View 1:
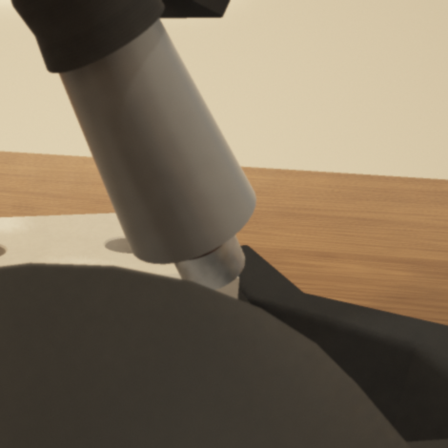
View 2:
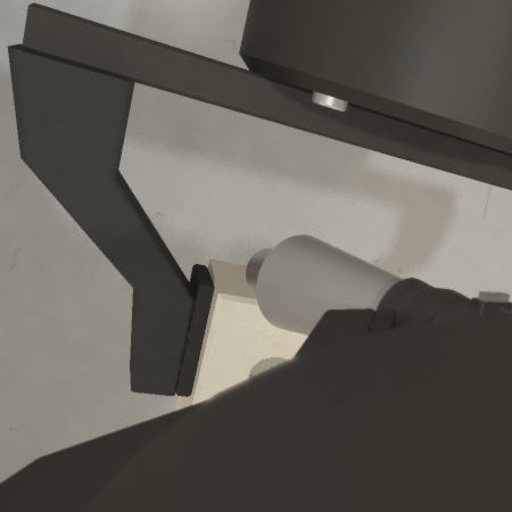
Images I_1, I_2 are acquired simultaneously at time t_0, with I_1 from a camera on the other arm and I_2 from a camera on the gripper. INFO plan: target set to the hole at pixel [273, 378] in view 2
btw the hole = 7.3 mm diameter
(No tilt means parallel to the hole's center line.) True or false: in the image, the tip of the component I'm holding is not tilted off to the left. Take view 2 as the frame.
False

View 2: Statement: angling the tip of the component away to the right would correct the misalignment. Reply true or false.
true

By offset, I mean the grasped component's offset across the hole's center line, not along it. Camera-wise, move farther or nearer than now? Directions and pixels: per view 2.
Farther

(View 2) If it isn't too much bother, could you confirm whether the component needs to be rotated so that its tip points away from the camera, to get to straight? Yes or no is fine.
Yes

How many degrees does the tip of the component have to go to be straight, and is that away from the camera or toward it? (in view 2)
6°, away from the camera
